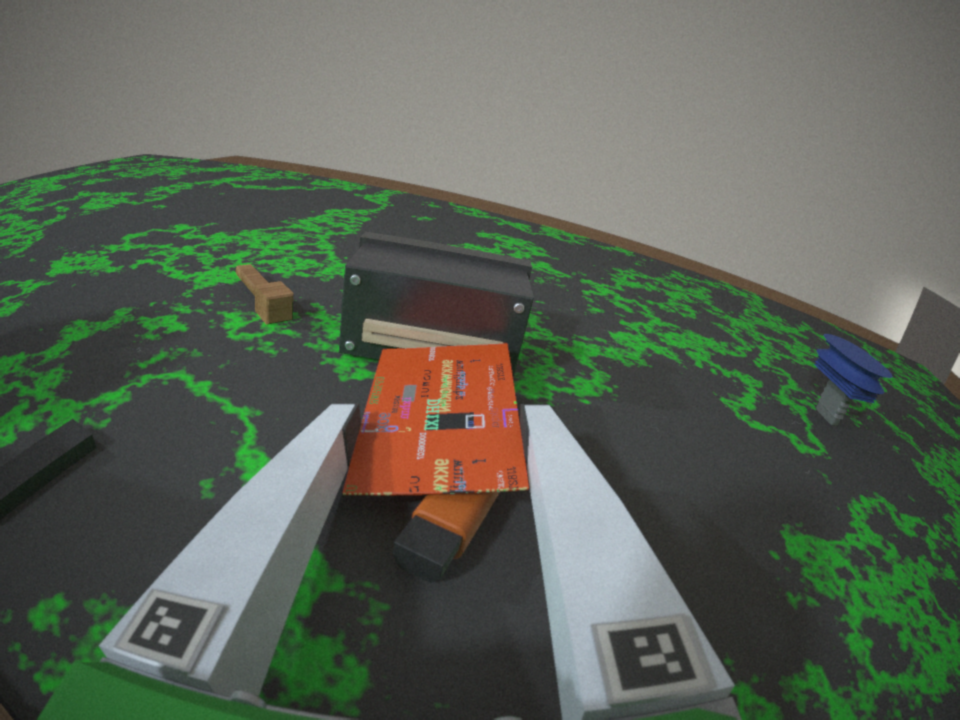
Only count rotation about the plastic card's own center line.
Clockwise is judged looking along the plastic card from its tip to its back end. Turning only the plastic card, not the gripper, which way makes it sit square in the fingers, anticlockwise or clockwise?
anticlockwise
